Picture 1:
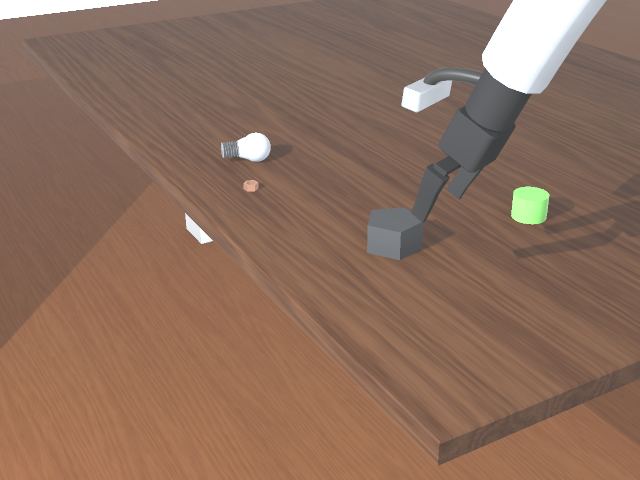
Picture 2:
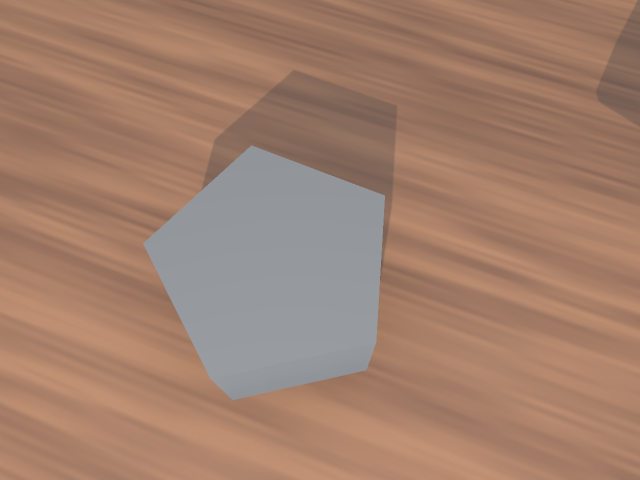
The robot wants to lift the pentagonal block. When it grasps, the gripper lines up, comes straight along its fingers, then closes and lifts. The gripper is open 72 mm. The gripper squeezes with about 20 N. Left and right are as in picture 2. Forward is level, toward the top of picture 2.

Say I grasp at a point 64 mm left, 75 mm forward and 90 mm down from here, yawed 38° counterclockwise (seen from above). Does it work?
No
